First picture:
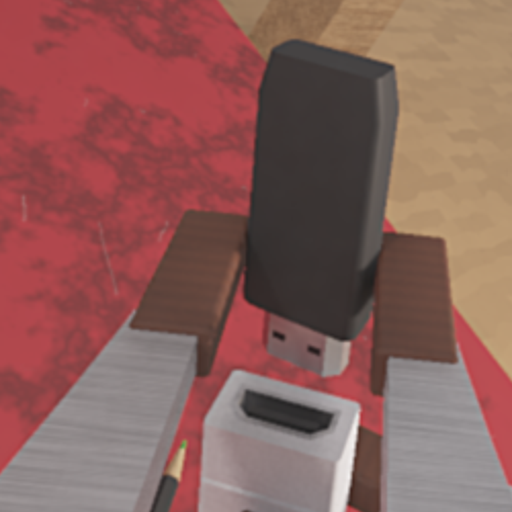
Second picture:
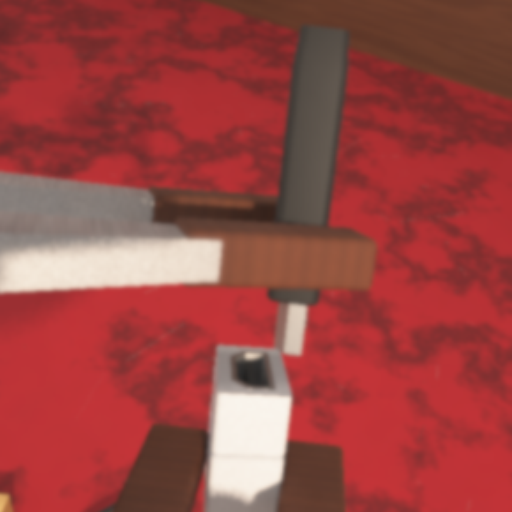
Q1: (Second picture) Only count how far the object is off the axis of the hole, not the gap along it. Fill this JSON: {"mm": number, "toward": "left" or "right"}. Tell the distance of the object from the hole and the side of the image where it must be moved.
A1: {"mm": 5.9, "toward": "left"}

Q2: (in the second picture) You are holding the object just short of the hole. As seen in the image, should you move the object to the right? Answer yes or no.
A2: No

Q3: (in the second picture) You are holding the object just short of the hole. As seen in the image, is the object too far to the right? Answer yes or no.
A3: Yes

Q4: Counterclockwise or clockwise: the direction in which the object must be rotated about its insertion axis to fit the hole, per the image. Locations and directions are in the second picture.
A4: counterclockwise

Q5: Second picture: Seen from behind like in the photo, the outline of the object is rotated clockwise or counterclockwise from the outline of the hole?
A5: clockwise
